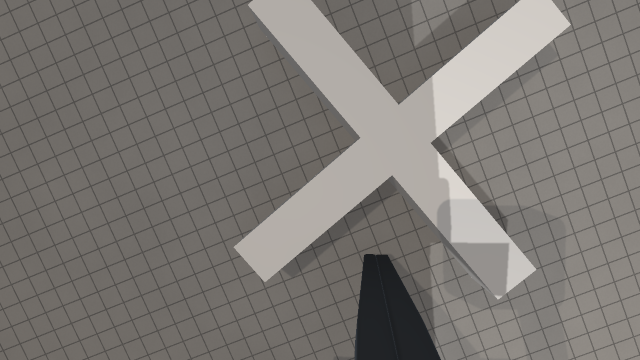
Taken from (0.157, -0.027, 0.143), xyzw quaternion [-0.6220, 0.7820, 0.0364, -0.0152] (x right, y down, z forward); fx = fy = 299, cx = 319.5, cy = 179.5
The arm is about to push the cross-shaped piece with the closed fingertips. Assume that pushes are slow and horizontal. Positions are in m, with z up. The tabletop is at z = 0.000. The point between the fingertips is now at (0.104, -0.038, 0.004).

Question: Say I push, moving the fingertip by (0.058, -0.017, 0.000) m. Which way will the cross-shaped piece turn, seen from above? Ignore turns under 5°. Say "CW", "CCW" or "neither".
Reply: neither
